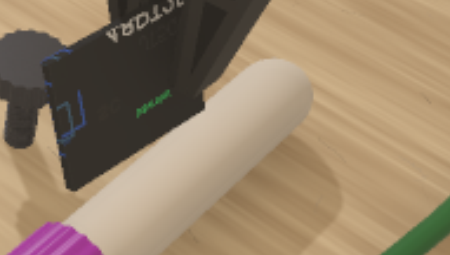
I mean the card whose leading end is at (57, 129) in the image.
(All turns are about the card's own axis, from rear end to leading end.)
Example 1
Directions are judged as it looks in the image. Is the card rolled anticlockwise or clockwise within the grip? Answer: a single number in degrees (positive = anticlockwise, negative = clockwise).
18

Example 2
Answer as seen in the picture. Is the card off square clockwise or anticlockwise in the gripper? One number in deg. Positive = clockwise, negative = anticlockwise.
-18

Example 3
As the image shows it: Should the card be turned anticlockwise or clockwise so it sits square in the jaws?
Clockwise

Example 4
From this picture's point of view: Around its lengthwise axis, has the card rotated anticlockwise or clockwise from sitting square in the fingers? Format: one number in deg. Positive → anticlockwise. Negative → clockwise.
18
